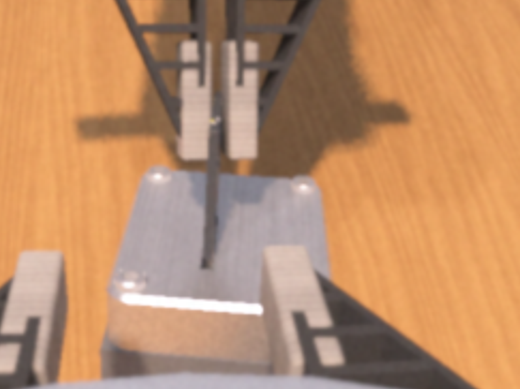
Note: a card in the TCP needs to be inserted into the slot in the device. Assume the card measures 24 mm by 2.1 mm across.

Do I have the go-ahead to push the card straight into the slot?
Yes. It's lined up and straight, so guide it straight in.
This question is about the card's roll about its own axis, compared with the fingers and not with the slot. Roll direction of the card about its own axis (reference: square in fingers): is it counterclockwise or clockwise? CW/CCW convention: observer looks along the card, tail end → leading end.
Clockwise
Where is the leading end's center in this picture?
[210, 232]
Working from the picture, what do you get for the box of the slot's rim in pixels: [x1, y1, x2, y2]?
[200, 214, 218, 269]
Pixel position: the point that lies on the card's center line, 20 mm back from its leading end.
[214, 157]
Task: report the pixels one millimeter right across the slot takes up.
4.1
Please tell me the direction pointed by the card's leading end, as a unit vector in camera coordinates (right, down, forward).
[-0.01, 0.86, 0.52]
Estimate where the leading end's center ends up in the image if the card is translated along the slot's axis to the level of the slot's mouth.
[209, 240]
